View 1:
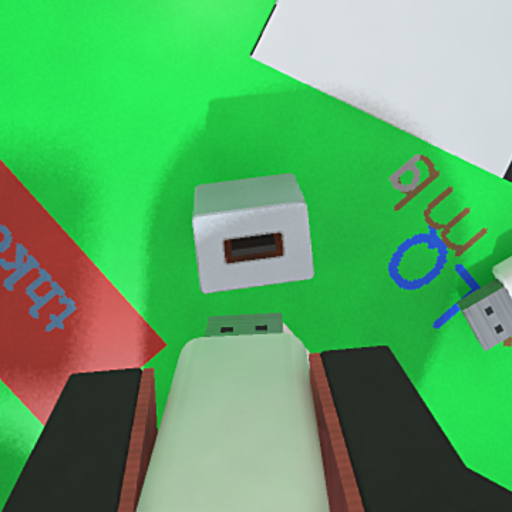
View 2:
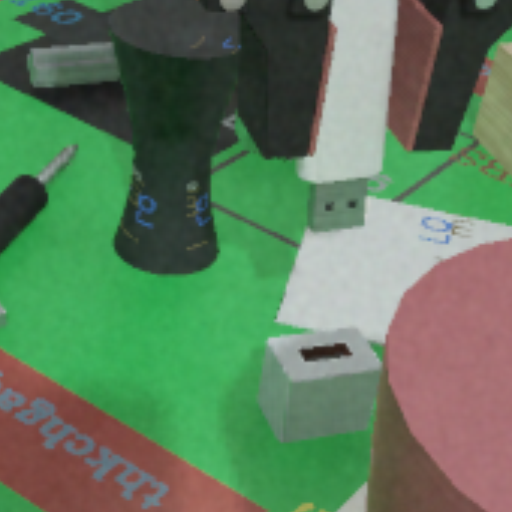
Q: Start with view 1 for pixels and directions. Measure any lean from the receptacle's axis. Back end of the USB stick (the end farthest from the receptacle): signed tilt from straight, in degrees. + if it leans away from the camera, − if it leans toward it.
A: -7.8°
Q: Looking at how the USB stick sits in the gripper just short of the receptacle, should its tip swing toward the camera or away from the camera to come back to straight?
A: Its tip should swing 7.8° toward the camera.
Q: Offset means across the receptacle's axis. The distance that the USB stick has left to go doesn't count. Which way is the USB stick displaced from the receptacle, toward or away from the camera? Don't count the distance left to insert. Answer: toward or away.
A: toward
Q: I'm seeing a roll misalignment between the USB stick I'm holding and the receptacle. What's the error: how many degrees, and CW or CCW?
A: 3.3° CW
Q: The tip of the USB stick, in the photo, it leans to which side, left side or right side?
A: right
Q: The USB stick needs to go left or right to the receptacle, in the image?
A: Right
